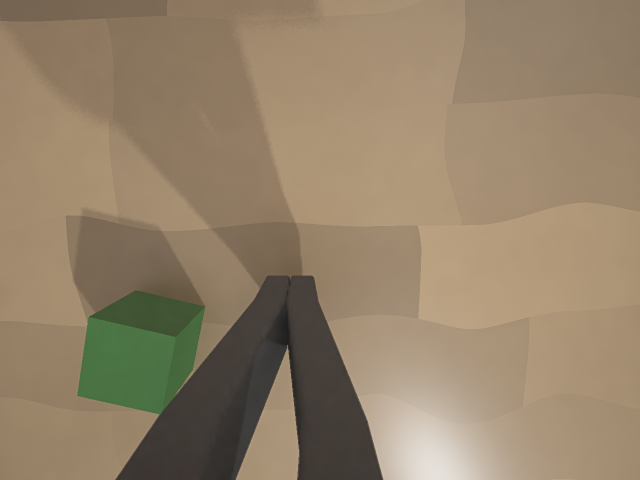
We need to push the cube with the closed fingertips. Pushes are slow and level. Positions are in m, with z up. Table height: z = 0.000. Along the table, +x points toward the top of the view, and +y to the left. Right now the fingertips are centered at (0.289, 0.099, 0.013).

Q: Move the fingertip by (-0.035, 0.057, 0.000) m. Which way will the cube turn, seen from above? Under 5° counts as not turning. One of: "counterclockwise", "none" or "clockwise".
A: clockwise

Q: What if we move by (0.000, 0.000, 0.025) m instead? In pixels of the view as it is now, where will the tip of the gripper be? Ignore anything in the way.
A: (284, 323)

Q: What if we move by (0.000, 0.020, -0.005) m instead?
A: (246, 296)
